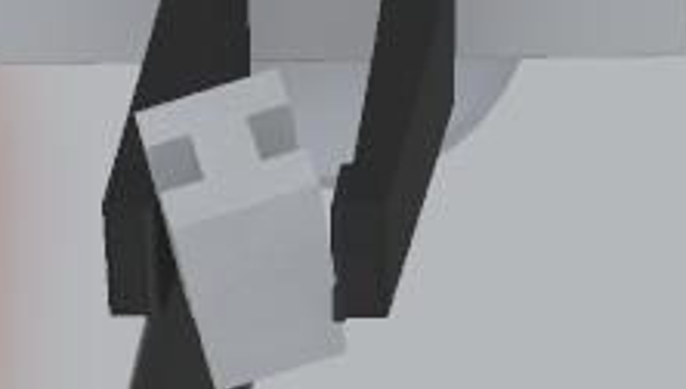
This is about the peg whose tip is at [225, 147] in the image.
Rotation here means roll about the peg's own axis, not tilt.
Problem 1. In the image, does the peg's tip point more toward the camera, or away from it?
toward
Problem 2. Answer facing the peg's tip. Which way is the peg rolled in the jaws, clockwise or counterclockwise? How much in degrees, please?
counterclockwise, 20 degrees
